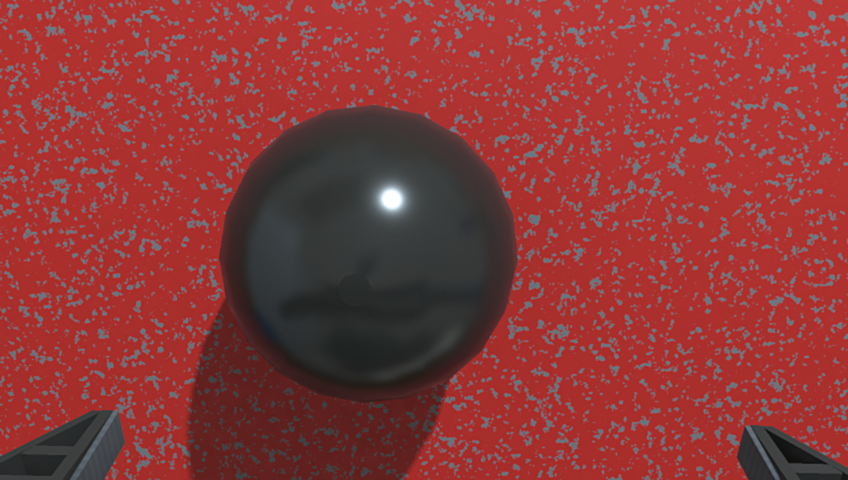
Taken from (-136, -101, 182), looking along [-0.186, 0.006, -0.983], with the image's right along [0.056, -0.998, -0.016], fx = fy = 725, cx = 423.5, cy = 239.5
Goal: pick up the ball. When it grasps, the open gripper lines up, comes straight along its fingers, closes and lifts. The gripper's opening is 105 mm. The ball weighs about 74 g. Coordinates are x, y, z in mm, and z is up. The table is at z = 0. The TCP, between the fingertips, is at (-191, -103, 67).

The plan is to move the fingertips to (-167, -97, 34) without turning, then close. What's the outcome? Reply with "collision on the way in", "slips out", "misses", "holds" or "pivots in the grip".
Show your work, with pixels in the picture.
Open fingertips: (159, 247) and (662, 257)
Their height above the table: 34 mm
Way in: clear.
The fingers overlap it by 28 mm from their tips.
Width at the pads: 61 mm
Once gripped, the pads press on it about 10° from head-on.
Weight: about 74 g
Center of mass: (370, 253)
The pads can hold that.
Answer: holds

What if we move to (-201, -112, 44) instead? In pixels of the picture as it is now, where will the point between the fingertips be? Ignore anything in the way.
(471, 430)
